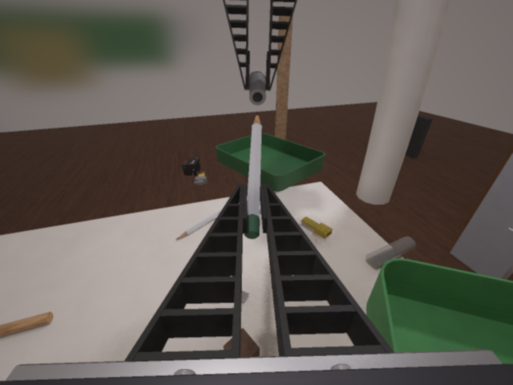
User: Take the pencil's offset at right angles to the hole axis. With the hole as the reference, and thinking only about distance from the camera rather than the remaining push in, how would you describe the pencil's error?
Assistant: Closer to the camera than the target

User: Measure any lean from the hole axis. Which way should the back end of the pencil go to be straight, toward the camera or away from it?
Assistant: Toward the camera, by 2°.

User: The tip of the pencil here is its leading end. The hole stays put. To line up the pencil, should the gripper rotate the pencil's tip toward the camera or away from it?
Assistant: Rotate the tip 2° away from the camera.

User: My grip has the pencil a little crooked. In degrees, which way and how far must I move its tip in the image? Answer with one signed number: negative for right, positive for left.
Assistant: 2°
